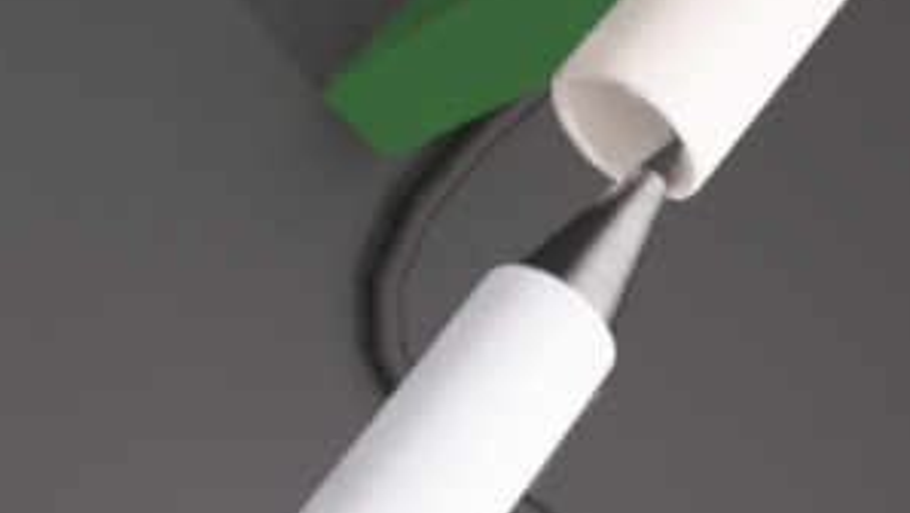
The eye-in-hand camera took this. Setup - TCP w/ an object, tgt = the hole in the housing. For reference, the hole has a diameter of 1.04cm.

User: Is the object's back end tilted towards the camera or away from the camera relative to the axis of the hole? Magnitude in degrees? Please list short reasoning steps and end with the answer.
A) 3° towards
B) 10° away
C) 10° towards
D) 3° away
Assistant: If it were straight, the object would be seen about 59° from end-on
It's seen about 49° from end-on
Its back end leans 59 - 49 = 10° towards the camera, so its leading end points away from the camera
Answer: C

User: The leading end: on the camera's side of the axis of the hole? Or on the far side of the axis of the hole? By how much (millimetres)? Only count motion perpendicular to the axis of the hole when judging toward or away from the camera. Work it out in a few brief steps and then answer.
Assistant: Leading end at [678, 142], hole at [622, 135]
Gap along the axis ≈ 0.2 mm
Pushed straight in, it lands at [680, 140]
Its miss has a component of 32.8 px towards the camera
Scale that way ≈ 7.26 px/mm
Offset = 32.8 / 7.26 = 4.5 mm
Answer: 4.5 mm to the camera's side

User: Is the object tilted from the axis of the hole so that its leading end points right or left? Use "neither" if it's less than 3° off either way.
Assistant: neither

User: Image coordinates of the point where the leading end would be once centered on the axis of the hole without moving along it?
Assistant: [621, 137]
